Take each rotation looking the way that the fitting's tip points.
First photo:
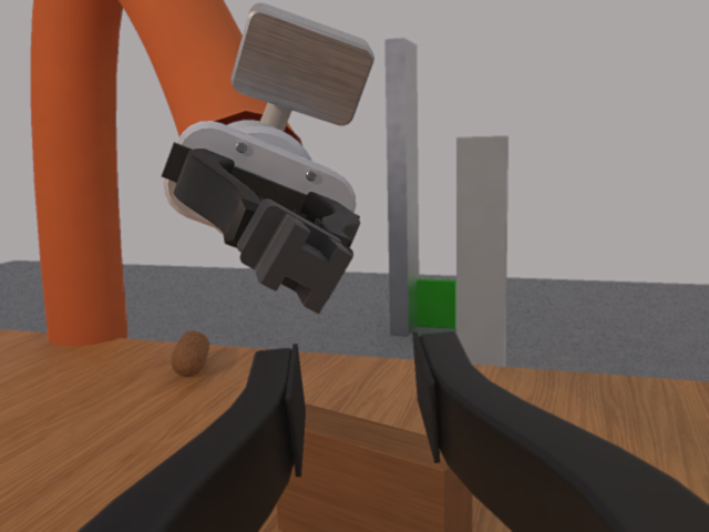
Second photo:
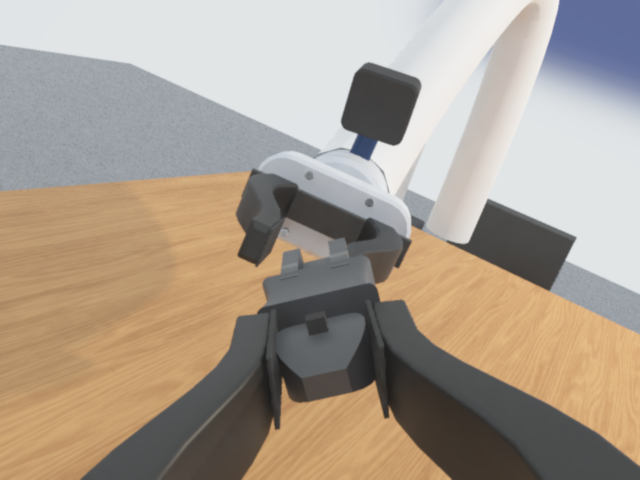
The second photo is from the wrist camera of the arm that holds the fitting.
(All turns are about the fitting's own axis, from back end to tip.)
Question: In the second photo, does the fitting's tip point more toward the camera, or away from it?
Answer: away

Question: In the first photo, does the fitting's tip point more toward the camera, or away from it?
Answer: toward

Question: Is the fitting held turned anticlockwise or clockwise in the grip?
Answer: anticlockwise

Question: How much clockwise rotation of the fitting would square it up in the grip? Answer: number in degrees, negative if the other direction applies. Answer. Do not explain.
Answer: 8
